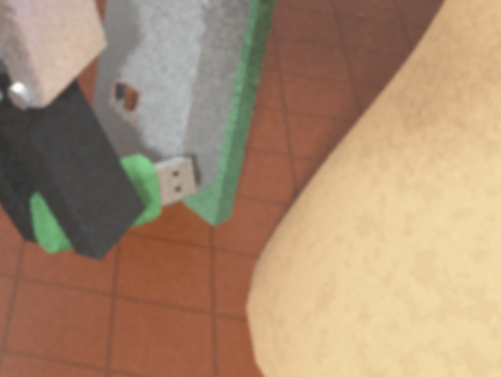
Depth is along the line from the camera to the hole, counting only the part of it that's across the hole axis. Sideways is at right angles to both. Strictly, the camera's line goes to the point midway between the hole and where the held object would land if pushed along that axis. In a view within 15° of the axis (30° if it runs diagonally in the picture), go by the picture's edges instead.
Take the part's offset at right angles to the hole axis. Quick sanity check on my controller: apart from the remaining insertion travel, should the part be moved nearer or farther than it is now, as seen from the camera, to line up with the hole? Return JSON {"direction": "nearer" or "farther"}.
{"direction": "farther"}
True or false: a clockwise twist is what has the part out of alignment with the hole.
False
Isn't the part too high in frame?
No
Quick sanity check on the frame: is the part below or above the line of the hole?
Below
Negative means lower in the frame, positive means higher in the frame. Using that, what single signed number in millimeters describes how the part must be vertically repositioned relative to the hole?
+20.9 mm
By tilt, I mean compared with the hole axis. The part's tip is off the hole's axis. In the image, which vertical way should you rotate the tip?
Up
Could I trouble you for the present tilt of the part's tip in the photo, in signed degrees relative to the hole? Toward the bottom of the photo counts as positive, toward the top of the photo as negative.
+3°
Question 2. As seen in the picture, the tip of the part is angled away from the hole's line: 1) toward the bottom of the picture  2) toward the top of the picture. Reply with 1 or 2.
1
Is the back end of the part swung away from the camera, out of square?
No
